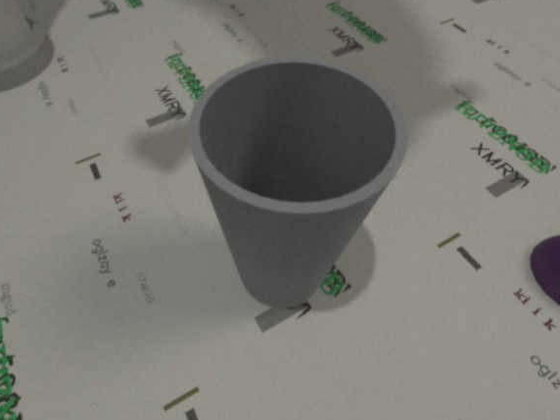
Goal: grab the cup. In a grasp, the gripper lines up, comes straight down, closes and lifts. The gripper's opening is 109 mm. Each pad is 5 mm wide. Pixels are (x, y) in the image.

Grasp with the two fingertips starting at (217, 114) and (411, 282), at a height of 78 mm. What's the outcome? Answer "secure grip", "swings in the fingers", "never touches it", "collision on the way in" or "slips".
secure grip
